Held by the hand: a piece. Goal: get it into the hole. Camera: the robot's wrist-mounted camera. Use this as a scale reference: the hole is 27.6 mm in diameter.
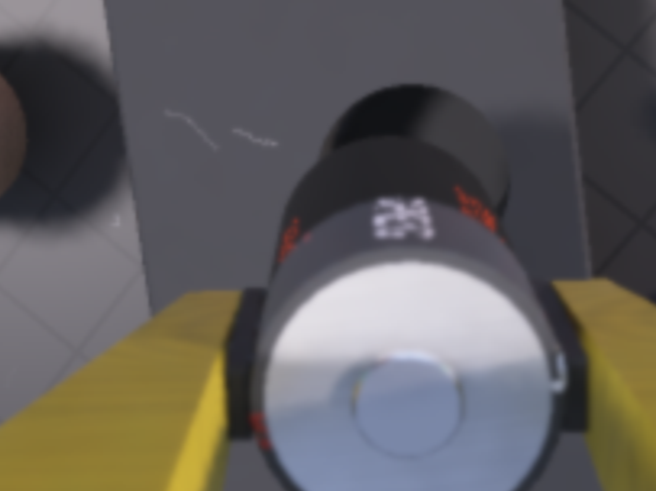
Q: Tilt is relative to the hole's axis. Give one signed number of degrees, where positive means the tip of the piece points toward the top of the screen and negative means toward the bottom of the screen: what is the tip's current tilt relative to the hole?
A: 4
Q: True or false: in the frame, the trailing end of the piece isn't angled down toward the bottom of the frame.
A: False
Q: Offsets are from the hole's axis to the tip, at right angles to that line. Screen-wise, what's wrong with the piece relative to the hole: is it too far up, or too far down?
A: It's too far down on the screen.
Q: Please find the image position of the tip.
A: [388, 243]
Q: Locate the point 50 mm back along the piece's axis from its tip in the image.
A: [407, 401]
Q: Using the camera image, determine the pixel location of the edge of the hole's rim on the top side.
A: [413, 84]
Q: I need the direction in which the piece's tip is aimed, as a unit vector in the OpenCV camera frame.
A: [0.03, -0.22, 0.97]
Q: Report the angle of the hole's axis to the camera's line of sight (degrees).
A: 9°
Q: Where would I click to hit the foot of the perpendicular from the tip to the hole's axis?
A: [387, 219]
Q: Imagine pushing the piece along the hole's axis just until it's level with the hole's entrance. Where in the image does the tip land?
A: [412, 201]
